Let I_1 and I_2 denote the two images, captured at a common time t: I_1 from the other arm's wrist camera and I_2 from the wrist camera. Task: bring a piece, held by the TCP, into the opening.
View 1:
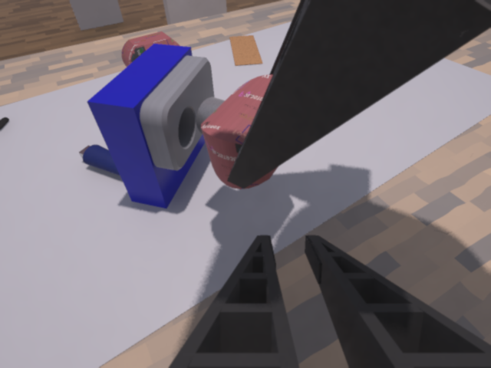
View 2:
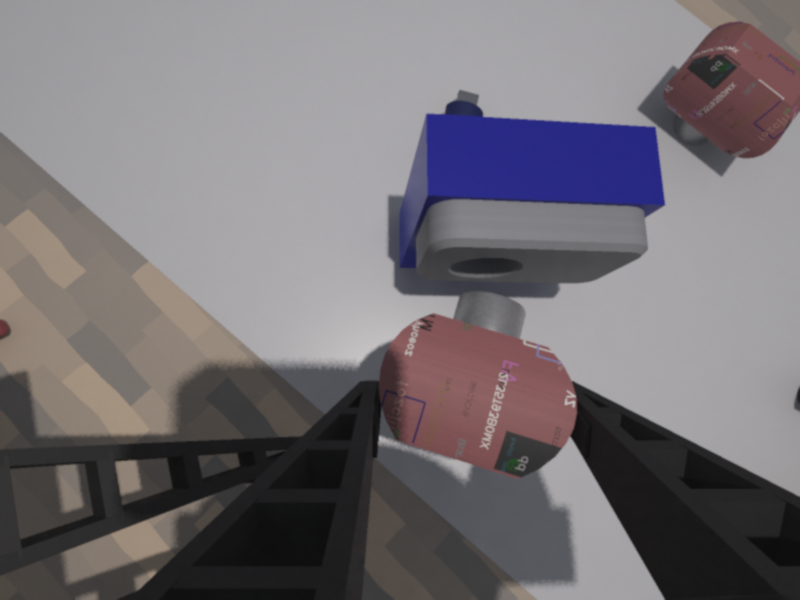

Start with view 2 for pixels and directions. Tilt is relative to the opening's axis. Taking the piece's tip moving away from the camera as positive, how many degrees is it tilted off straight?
7°
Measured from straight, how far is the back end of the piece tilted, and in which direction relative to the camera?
7°, toward the camera
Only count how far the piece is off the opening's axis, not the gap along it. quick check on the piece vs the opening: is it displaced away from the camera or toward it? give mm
toward the camera, 10 mm
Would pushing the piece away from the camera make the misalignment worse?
No
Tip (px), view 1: x=208, y=115
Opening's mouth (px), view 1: x=187, y=127
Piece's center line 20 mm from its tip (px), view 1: x=241, y=126
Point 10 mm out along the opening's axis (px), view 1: x=205, y=130
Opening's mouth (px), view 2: x=485, y=268
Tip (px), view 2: x=492, y=303
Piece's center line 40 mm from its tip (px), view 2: x=455, y=443
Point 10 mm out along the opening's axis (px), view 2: x=486, y=299
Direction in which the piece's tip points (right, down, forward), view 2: [0.29, -0.92, 0.26]
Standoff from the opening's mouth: 13 mm
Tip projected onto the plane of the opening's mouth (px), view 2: x=490, y=258
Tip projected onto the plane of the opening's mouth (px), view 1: x=183, y=112
